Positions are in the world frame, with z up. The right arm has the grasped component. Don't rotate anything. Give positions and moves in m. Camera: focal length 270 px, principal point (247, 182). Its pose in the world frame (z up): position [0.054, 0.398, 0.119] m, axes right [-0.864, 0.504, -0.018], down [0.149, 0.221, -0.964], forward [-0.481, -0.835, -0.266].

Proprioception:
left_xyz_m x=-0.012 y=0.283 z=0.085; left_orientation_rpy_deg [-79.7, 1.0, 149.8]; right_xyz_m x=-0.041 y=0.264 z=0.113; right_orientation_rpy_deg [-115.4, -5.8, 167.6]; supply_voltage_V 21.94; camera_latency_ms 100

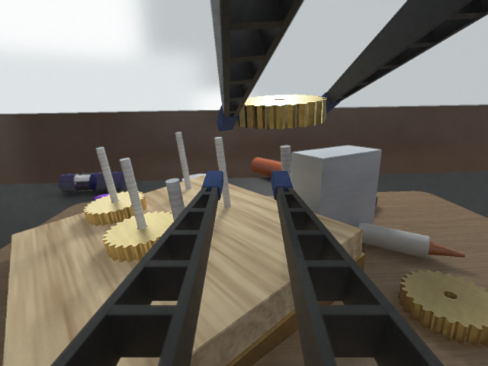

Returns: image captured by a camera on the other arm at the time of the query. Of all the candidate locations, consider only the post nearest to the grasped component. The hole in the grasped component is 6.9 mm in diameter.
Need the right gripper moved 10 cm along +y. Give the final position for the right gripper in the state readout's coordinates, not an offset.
x=-0.041 y=0.364 z=0.113
